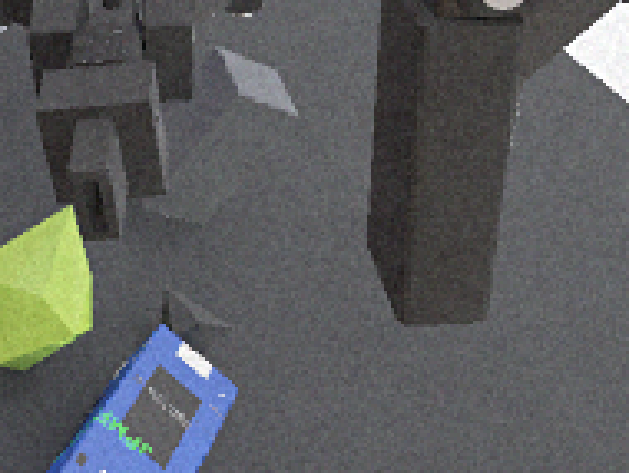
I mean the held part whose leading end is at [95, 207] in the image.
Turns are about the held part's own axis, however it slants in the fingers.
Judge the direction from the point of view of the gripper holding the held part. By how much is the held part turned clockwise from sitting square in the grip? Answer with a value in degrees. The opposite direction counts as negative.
+4.5
